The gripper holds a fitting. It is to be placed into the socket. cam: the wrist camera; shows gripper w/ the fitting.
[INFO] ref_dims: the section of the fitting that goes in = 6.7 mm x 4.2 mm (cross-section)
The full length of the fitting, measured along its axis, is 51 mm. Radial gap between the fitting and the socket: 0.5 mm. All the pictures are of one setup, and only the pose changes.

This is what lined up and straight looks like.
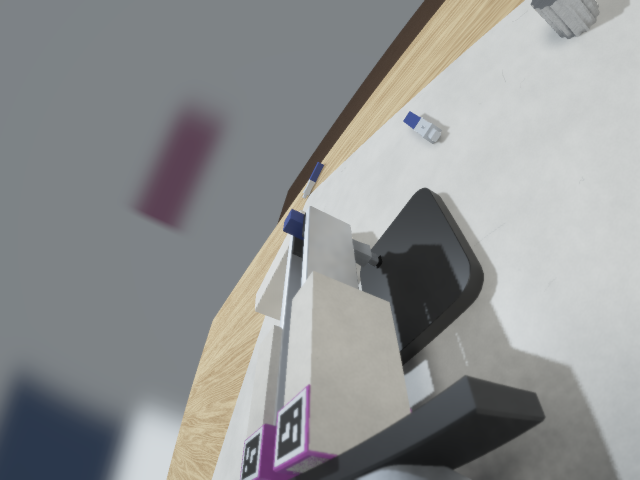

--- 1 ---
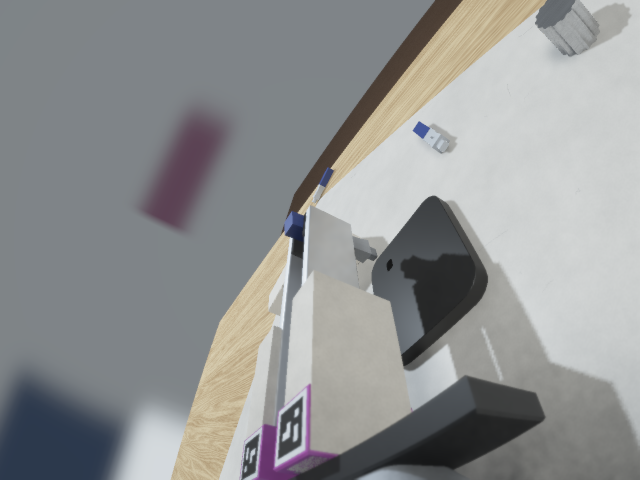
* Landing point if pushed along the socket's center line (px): (392, 263)

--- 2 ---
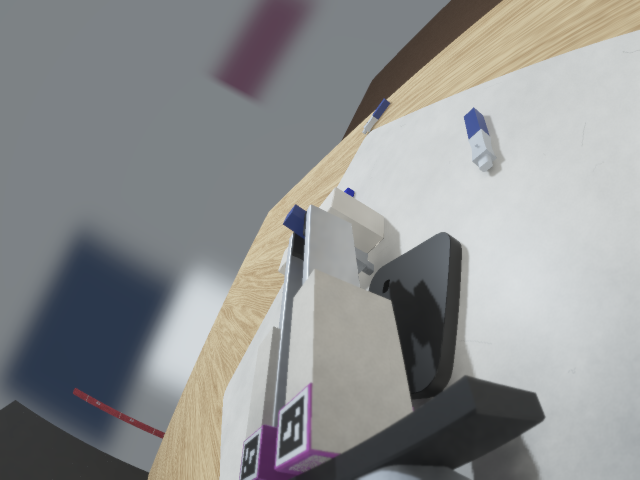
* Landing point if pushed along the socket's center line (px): (387, 278)

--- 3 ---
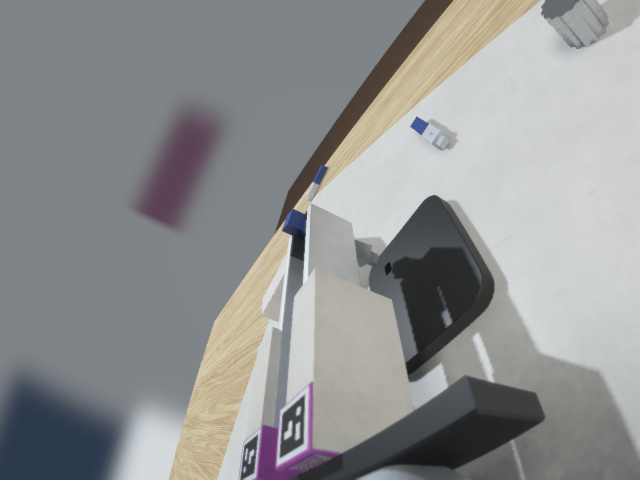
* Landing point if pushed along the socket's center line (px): (387, 266)

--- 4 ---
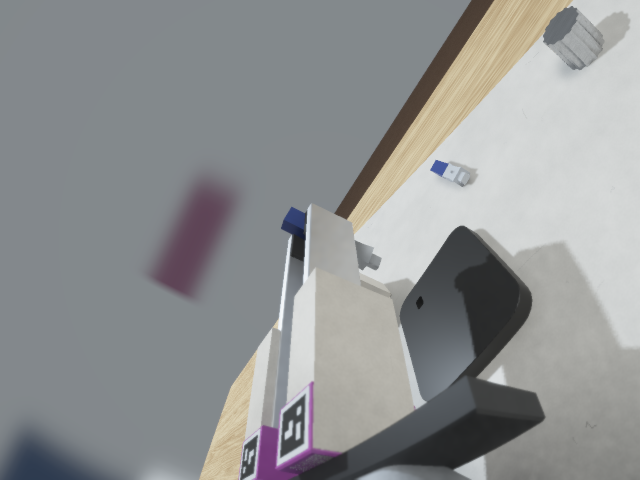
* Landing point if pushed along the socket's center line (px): (426, 287)

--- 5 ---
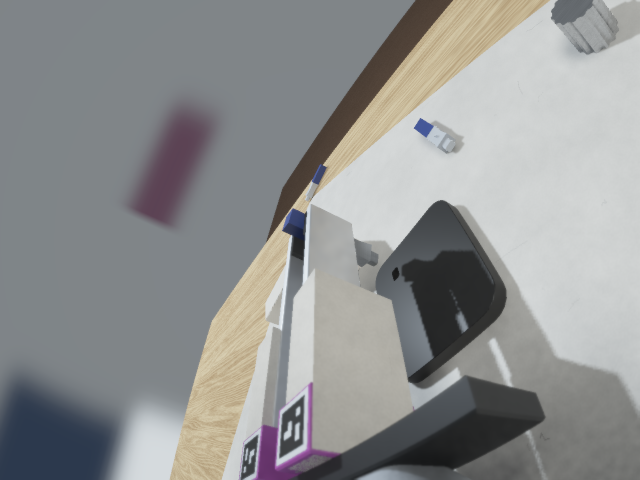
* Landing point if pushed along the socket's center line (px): (393, 268)
